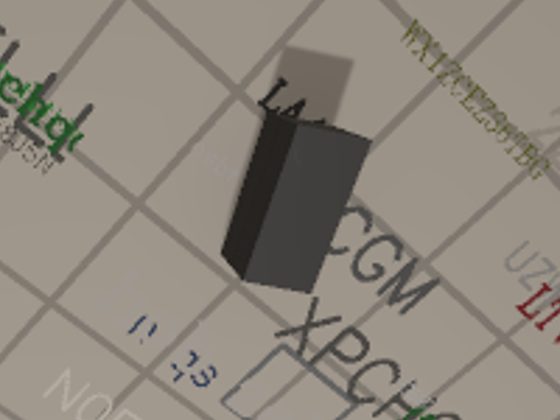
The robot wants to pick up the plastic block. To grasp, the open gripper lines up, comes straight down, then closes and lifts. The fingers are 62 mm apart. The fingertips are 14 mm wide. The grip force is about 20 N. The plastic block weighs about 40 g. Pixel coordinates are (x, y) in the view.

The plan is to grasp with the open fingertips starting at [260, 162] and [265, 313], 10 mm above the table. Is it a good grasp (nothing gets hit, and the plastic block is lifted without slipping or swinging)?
No.
